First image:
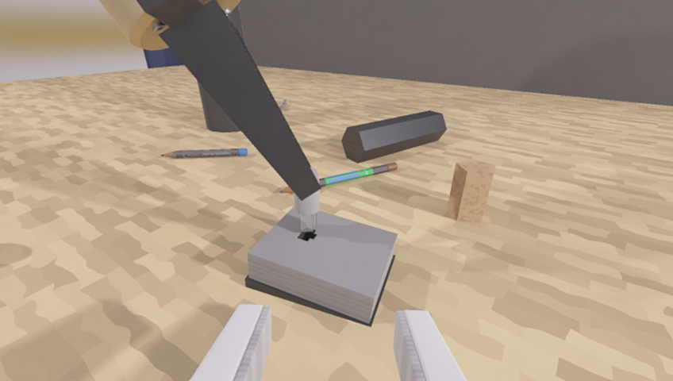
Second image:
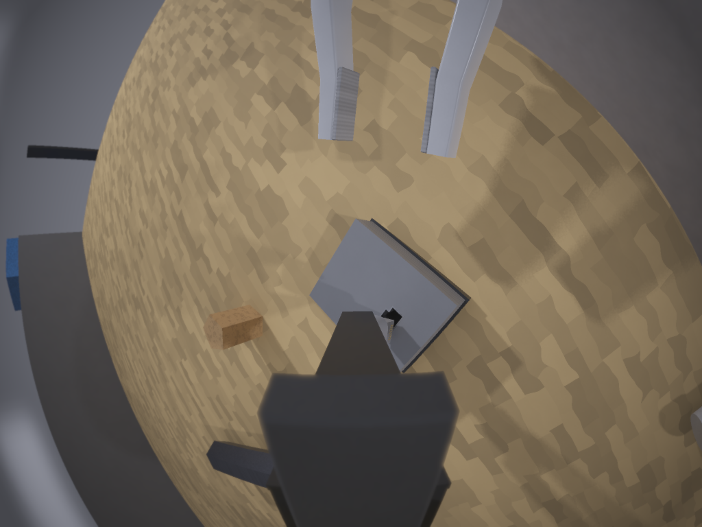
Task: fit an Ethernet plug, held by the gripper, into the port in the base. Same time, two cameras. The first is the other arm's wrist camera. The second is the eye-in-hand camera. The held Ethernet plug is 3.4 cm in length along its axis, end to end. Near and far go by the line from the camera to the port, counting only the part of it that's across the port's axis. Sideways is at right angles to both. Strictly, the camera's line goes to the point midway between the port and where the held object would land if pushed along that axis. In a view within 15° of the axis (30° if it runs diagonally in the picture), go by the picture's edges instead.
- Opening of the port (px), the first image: (306, 234)
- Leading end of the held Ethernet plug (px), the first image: (306, 225)
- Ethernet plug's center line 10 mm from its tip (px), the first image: (306, 211)
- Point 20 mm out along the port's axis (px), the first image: (308, 204)
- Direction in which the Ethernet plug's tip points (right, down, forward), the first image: [-0.05, 0.81, 0.58]
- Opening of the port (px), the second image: (390, 320)
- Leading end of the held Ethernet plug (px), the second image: (386, 330)
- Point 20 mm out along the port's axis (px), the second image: (370, 329)
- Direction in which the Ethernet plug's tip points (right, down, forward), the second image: [0.50, 0.06, 0.86]
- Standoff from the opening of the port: 0.33 cm
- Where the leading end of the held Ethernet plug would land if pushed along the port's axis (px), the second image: (389, 328)
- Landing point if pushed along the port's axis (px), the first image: (306, 229)
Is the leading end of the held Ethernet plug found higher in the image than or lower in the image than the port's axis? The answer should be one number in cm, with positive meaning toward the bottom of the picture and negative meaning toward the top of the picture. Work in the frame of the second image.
0.33
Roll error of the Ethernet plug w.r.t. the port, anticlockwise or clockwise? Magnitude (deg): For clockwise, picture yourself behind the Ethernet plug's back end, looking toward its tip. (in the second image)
Anticlockwise, 30 degrees
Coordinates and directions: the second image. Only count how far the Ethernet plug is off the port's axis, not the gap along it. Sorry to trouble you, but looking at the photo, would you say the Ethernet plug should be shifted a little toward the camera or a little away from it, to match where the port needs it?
toward
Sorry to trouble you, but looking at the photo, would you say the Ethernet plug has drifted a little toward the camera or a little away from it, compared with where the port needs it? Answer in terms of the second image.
away
